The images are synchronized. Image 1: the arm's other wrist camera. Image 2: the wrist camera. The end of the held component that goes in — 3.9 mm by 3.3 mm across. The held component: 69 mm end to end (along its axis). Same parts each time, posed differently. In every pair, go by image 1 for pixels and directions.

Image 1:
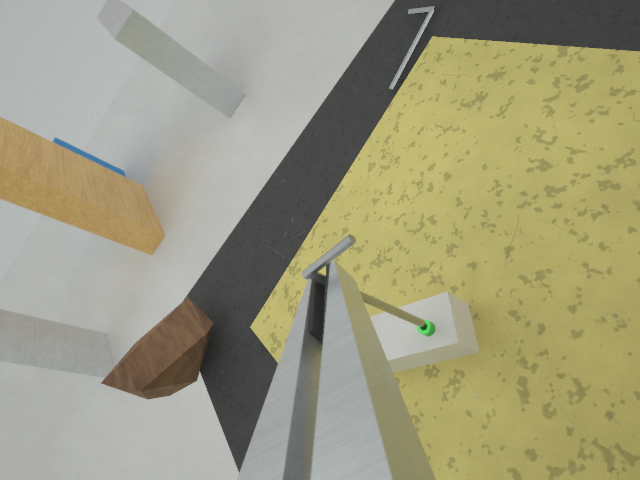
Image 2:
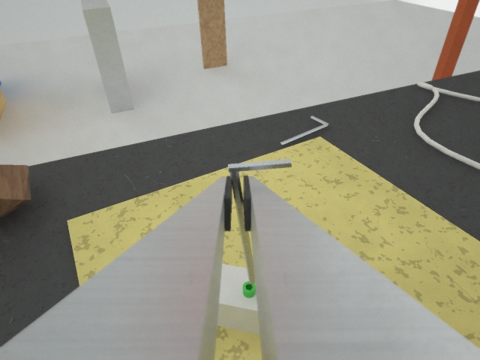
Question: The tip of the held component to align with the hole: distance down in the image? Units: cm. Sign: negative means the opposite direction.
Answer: 0.11
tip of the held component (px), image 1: [422, 323]
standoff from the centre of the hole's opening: 0.50 cm

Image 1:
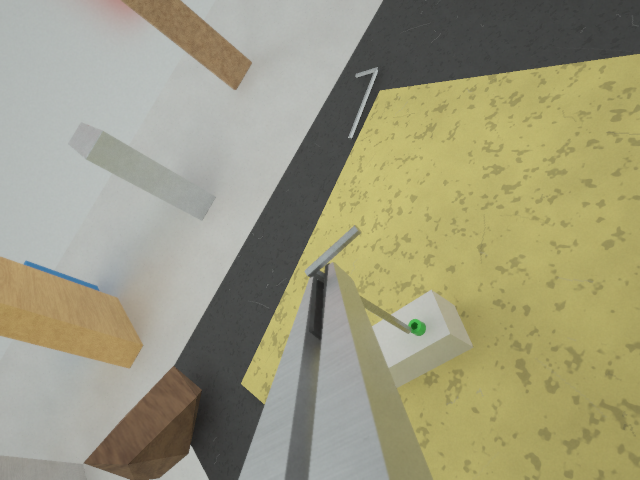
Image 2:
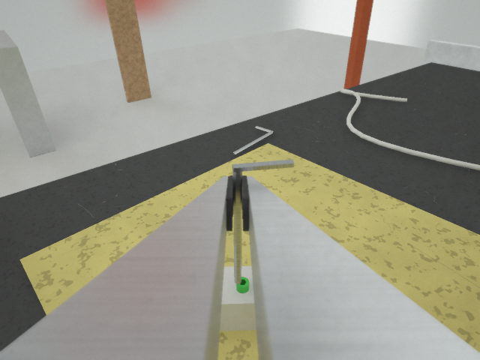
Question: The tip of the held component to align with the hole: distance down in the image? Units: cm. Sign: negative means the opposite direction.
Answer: -0.30
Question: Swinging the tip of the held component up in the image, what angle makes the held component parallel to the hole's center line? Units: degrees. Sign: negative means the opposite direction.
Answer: 2
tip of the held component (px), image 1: [408, 330]
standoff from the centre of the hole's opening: 0.25 cm

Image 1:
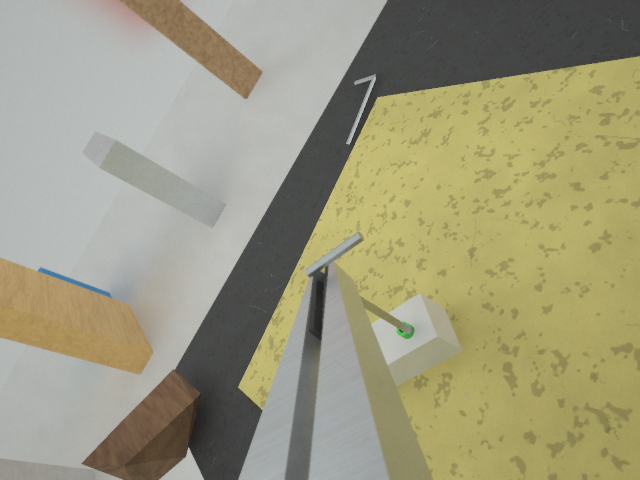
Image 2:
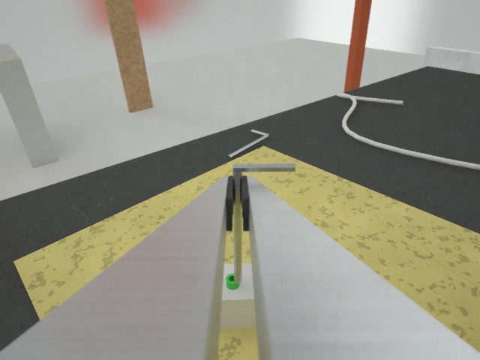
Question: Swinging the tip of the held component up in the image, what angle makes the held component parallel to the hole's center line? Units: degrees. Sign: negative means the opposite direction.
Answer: 2
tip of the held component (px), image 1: [408, 330]
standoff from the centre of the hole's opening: 0.02 cm

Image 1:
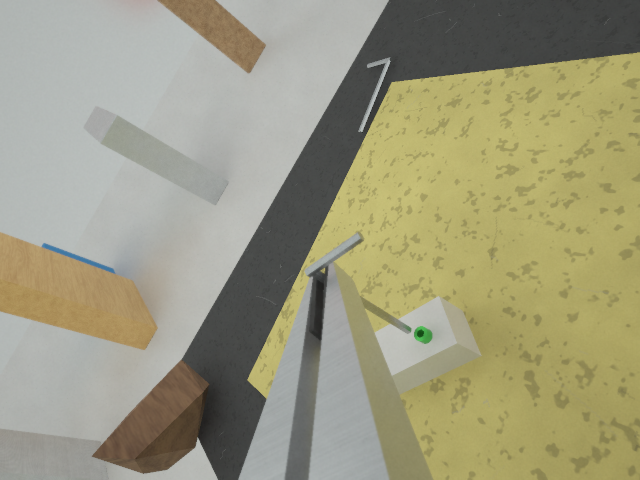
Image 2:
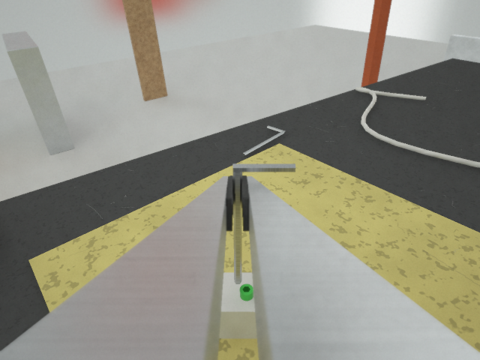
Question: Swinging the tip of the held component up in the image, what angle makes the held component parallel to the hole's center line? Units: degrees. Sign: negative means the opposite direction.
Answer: 3
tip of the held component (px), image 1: [408, 330]
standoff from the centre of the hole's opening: 0.17 cm

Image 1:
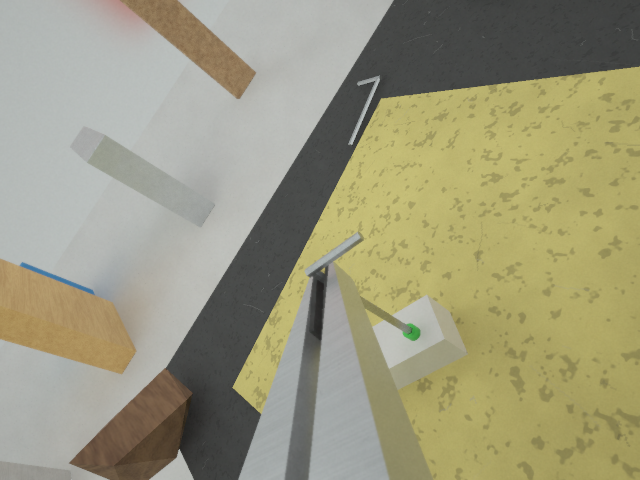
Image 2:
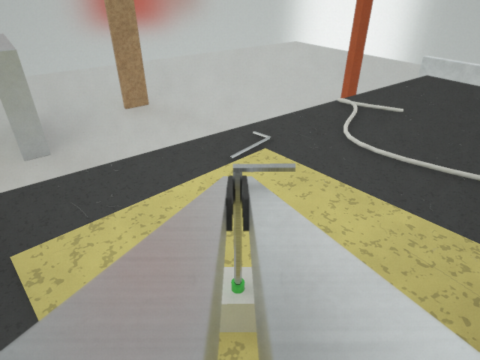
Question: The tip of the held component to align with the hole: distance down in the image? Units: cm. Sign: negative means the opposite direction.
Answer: 0.00
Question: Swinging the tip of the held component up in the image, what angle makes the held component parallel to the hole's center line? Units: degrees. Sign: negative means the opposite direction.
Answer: 0
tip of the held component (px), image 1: [408, 330]
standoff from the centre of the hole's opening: 0.02 cm
